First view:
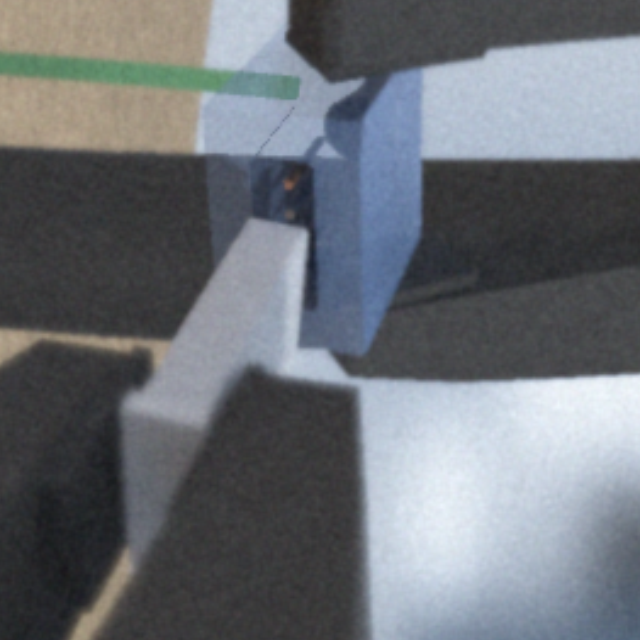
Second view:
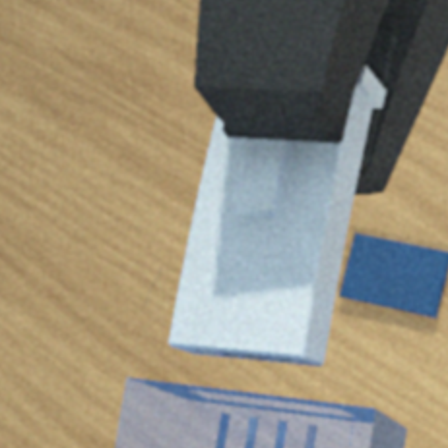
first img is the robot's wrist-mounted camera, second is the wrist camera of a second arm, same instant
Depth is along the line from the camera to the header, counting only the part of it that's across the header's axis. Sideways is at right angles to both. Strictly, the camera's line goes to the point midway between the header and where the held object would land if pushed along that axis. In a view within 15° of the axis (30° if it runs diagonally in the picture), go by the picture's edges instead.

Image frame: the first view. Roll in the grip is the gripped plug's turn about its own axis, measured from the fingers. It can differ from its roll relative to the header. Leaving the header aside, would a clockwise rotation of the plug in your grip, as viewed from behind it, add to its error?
Yes
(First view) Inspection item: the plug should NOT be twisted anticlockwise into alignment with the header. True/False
False
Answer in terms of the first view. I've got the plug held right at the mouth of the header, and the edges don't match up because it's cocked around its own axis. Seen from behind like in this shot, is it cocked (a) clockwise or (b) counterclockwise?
a
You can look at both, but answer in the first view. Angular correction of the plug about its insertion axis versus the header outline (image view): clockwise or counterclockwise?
counterclockwise
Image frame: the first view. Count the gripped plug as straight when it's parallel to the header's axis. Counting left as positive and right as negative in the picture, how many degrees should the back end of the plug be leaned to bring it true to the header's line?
2°
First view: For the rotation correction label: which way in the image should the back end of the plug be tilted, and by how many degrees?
Left, 2°
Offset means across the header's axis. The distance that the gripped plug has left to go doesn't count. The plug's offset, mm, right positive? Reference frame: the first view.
1.9 mm
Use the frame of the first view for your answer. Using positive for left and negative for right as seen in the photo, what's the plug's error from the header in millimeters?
-1.9 mm
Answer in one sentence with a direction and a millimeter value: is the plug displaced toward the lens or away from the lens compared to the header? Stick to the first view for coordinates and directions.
It is displaced 3.0 mm away from the lens.
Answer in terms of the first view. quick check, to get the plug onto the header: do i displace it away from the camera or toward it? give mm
toward the camera, 3.0 mm
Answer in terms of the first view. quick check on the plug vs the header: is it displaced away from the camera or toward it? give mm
away from the camera, 3.0 mm
